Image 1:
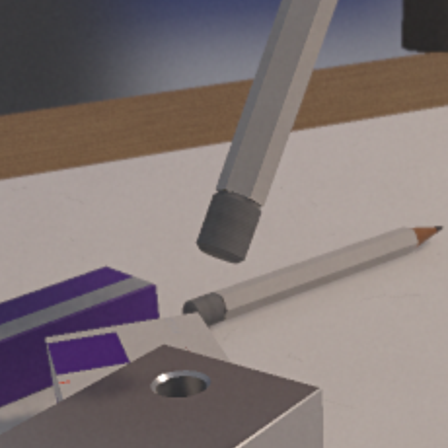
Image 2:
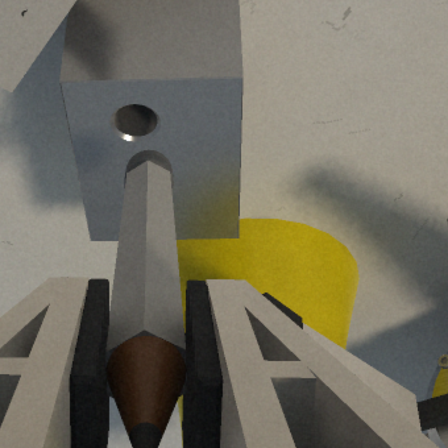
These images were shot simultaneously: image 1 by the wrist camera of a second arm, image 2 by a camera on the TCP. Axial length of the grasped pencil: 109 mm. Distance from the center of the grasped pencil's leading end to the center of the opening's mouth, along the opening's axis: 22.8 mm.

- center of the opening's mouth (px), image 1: (180, 383)
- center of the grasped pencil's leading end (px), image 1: (218, 256)
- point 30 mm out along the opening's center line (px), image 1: (165, 227)
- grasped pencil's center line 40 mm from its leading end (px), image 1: (295, 39)
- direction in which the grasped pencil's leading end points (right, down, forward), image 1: [-0.34, 0.94, 0.09]
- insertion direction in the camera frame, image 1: [0.07, 0.85, 0.52]
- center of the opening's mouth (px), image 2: (135, 123)
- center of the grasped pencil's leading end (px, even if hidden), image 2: (149, 172)
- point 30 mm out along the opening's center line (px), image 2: (130, 228)
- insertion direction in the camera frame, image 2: [0.01, -0.82, 0.58]
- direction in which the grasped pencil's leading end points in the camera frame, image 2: [-0.02, -0.34, 0.94]
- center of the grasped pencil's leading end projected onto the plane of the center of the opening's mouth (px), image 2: (151, 93)
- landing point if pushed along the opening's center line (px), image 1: (226, 371)
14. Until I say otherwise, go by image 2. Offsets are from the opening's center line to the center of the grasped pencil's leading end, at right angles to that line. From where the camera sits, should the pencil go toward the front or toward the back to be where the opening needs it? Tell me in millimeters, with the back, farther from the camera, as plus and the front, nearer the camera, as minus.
+8.9 mm
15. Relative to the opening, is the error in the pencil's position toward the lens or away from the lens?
Toward the lens
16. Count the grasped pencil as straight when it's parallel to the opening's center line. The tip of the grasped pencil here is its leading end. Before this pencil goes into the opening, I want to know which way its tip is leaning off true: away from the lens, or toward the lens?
Away from the lens
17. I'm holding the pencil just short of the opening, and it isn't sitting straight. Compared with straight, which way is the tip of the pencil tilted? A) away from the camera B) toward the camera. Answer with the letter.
A
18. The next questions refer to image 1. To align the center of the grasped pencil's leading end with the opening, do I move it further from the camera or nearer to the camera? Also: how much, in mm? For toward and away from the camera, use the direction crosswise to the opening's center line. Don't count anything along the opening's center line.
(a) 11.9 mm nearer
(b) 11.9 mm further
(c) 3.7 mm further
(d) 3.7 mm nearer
d
